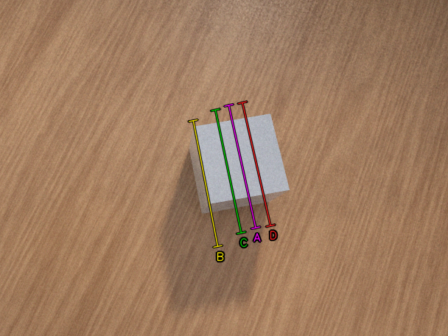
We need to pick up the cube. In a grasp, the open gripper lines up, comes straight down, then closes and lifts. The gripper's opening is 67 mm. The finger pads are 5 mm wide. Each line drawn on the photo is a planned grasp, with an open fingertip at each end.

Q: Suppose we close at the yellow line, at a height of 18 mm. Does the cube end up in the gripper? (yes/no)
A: yes
